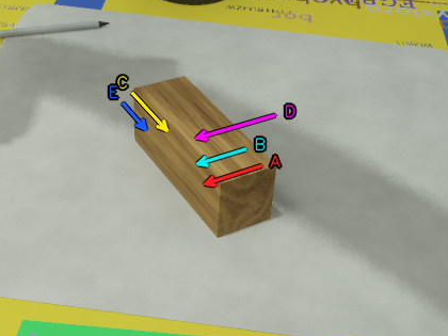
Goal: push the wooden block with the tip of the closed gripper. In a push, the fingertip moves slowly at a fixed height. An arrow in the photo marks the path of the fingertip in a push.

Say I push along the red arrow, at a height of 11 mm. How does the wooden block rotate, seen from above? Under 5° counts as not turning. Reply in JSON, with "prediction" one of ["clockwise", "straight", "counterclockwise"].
{"prediction": "clockwise"}

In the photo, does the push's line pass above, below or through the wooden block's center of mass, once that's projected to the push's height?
Below it

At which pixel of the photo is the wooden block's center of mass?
(199, 151)

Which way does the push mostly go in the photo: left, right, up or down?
left
